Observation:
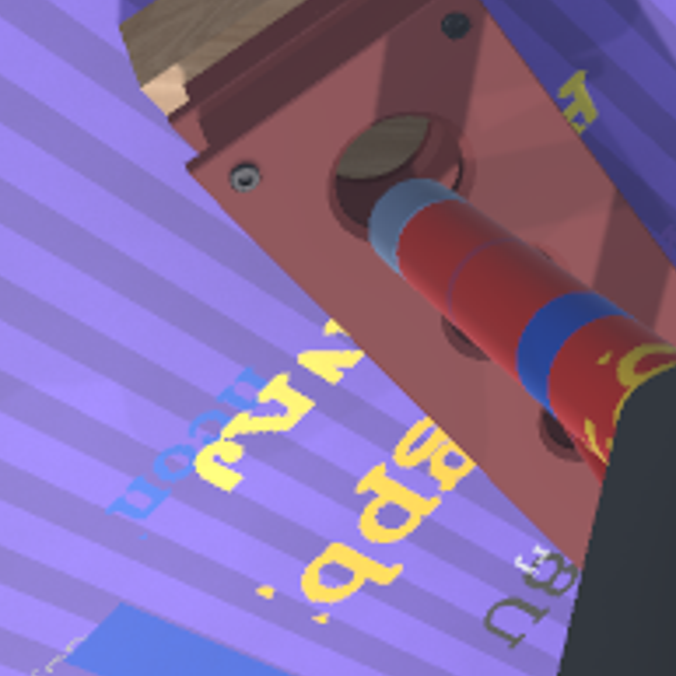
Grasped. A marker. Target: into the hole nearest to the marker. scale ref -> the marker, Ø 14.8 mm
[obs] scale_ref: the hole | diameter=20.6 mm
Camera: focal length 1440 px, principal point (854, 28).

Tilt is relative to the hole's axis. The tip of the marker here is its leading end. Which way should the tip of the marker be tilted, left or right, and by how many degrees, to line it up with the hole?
Right, 8 degrees
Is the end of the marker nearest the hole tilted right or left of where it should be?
left
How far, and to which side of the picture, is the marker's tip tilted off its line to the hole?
8° to the left
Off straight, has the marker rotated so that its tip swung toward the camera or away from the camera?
Away from the camera
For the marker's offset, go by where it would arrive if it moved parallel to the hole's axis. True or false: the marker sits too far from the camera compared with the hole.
True
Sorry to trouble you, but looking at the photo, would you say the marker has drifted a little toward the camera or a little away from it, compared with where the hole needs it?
away
